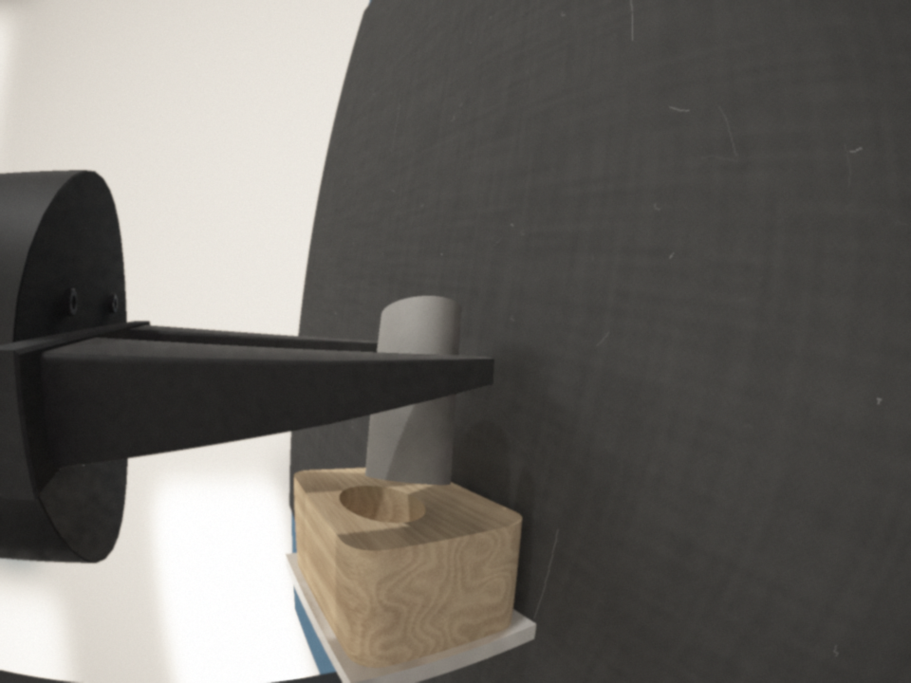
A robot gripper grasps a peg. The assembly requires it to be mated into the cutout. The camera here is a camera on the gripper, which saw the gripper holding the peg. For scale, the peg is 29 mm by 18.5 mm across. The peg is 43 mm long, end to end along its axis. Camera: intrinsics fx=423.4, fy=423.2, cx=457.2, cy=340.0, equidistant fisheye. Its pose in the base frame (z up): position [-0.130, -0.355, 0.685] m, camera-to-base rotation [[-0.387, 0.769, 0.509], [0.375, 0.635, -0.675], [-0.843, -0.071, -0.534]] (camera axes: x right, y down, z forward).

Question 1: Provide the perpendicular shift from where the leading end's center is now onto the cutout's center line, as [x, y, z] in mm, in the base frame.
[9.4, -10.9, 0.6]
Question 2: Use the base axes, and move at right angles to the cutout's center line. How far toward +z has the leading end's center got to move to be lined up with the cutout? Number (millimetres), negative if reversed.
+1
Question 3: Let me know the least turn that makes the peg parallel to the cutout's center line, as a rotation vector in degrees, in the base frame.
[-5, 6, -11]
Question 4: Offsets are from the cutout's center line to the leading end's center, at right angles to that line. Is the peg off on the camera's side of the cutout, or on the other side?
the camera's side
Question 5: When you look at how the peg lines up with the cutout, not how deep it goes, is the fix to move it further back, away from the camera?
Yes
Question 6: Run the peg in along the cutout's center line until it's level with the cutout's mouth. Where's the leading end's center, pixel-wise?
[404, 519]
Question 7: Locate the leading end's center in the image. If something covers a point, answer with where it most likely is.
[405, 479]
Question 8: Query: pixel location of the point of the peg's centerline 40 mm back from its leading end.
[418, 325]
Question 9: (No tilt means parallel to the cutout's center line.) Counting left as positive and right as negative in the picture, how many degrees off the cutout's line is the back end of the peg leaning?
-3°
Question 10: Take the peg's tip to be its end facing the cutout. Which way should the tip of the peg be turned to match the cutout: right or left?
Right
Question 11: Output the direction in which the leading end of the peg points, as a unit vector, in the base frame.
[0.62, 0.78, 0.14]
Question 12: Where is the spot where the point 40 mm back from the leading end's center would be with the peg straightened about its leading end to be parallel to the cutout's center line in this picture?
[413, 316]
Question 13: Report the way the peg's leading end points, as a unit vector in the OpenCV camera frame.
[-0.06, 0.96, -0.28]
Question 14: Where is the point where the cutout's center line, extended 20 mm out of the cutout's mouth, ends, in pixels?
[382, 432]
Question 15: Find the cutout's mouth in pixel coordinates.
[380, 502]
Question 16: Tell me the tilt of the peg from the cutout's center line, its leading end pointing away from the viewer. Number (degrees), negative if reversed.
-13
